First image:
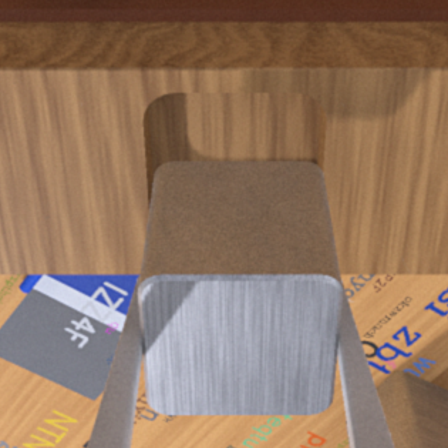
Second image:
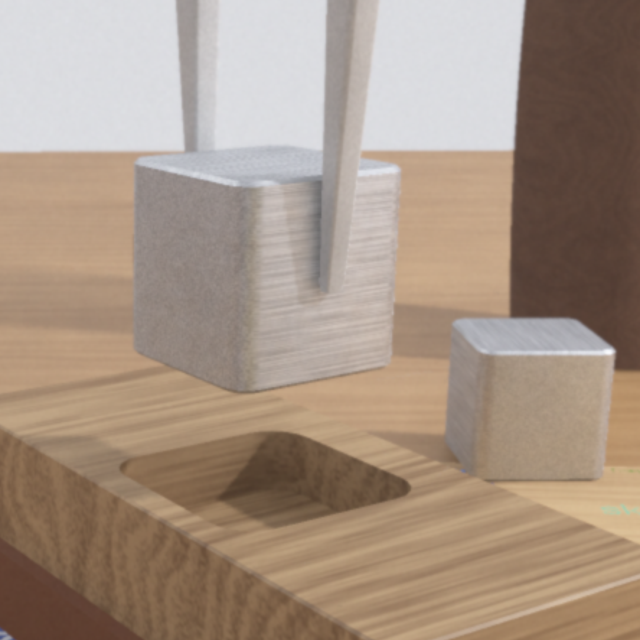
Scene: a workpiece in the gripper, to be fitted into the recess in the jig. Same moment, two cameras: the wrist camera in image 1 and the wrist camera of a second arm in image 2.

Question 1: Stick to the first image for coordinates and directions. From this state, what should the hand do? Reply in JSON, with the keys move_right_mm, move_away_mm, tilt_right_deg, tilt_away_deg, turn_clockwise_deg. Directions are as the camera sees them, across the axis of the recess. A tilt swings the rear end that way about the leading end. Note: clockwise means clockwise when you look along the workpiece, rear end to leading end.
{"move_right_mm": -0.9, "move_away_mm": 0.8, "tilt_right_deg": 0, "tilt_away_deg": 0, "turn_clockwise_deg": 0}
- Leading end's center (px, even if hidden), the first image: (238, 226)
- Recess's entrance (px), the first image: (234, 170)
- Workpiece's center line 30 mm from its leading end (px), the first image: (239, 323)
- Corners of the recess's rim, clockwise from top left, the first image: (140, 92), (328, 92), (318, 239), (150, 239)
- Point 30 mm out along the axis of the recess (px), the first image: (234, 247)
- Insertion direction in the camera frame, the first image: [0.00, -0.52, 0.86]
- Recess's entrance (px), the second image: (262, 476)
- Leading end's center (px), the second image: (259, 358)
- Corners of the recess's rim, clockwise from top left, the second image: (103, 463), (282, 426), (430, 490), (237, 538)
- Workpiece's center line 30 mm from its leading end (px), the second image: (263, 201)
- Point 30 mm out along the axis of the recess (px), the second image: (267, 326)
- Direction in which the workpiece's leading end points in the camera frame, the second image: [0.01, 0.96, 0.28]
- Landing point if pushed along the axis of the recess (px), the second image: (256, 475)
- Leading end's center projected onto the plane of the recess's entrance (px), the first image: (238, 167)
